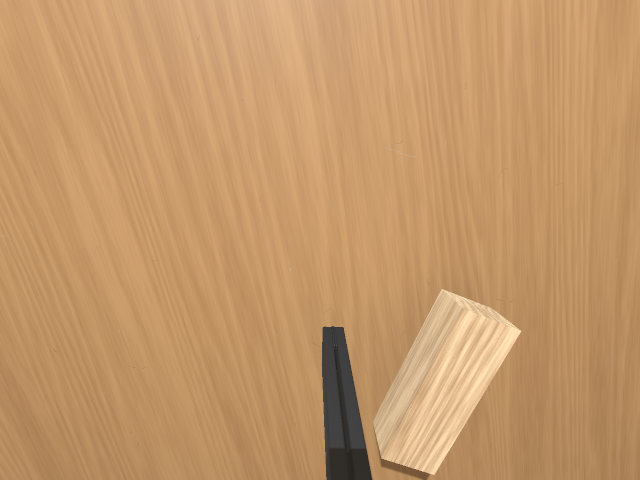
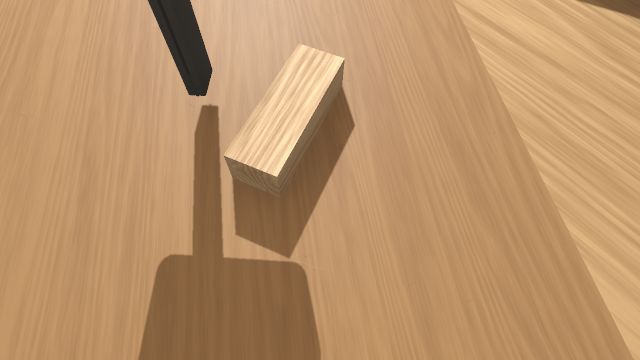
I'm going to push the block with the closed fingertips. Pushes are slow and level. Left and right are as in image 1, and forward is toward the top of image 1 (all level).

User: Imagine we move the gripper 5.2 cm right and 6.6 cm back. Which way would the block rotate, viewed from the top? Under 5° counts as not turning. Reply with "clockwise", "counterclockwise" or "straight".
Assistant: counterclockwise

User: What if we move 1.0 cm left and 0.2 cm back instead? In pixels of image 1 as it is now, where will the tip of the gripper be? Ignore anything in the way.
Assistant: (310, 349)
